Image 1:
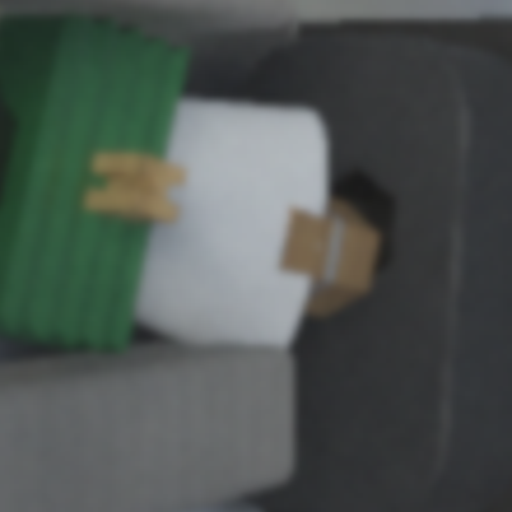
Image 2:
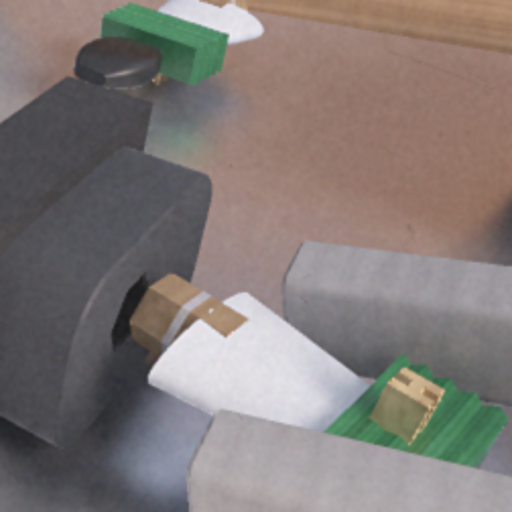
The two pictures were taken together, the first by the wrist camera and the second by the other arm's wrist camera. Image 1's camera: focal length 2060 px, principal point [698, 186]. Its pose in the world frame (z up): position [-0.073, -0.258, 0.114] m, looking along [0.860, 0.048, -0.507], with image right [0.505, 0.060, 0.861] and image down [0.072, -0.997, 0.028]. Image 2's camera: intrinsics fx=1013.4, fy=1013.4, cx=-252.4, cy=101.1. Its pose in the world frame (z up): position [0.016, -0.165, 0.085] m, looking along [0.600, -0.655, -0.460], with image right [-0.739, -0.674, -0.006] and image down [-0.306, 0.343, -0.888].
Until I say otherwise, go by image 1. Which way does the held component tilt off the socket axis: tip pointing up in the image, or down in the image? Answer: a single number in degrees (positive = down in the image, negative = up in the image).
8.9

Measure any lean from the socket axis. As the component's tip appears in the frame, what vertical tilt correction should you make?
Tip tilted up

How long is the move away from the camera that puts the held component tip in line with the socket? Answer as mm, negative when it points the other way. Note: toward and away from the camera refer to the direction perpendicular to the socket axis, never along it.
0.2

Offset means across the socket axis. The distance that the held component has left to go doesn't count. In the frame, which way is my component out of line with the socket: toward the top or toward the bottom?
bottom

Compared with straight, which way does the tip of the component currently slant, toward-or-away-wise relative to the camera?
Toward the camera

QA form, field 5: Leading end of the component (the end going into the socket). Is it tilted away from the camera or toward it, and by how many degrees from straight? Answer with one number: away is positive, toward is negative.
-4.6°

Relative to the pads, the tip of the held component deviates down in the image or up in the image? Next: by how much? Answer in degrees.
down, 13.2 degrees

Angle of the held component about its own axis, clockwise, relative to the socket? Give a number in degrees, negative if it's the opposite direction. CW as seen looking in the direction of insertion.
1.1
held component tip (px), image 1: [338, 260]
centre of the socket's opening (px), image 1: [350, 228]
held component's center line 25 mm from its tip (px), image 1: [63, 181]
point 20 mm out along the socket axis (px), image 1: [150, 211]
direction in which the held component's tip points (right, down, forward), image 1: [0.55, 0.23, 0.80]
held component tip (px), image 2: [150, 305]
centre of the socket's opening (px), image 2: [129, 312]
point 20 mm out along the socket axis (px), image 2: [333, 403]
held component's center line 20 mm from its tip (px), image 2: [338, 423]
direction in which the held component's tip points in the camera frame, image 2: [-0.62, -0.42, 0.66]
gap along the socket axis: 1.2 mm
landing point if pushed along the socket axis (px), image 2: [139, 300]
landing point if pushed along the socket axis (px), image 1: [350, 261]

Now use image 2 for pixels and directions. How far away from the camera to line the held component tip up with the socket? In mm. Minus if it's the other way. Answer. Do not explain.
-1.8

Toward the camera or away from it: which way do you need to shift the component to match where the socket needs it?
Toward
